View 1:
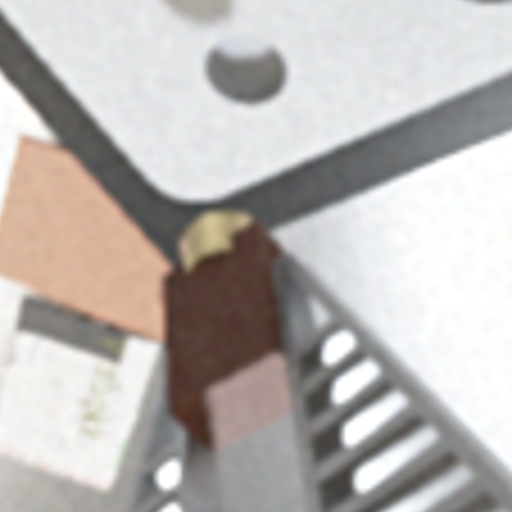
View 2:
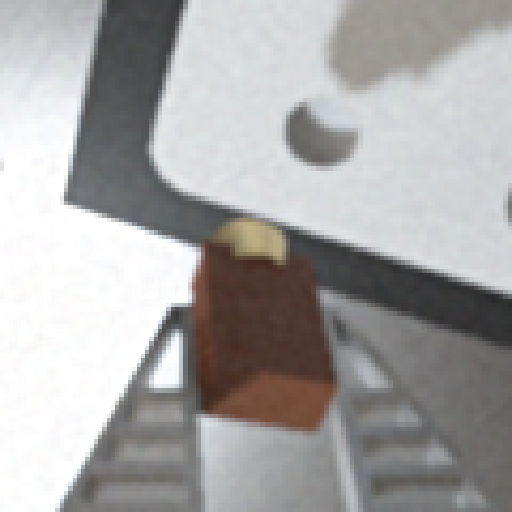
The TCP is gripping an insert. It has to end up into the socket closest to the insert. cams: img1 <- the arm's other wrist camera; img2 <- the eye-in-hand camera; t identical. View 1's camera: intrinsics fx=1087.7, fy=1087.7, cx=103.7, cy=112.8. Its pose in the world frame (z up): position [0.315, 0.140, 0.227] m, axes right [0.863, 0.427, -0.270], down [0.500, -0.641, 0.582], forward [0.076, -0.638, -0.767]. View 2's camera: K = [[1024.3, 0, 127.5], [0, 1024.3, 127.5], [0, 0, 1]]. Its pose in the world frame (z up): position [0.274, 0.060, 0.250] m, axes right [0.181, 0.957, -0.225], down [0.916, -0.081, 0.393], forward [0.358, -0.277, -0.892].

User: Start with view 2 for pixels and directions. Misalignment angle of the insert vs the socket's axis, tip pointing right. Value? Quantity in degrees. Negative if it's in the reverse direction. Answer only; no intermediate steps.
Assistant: -13

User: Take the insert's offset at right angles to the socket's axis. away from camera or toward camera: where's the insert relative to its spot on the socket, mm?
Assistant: away from camera, 11 mm

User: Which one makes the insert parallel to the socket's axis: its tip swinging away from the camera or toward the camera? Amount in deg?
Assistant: 8° away

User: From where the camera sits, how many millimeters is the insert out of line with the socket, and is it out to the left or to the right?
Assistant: 8 mm, to the left

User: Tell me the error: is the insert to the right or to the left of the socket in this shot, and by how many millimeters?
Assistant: To the left, 8 millimeters
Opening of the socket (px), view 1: (245, 71)
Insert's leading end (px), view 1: (223, 242)
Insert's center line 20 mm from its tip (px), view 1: (235, 339)
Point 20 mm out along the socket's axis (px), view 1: (222, 146)
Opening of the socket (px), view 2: (322, 132)
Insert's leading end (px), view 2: (246, 248)
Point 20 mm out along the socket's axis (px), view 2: (314, 183)
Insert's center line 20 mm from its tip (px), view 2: (258, 339)
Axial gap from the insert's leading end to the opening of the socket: 25 mm
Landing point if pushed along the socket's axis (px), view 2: (263, 178)
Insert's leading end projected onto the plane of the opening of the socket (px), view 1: (252, 140)

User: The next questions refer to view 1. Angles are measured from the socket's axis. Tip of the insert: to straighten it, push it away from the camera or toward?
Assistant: Toward

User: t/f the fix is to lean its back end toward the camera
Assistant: false
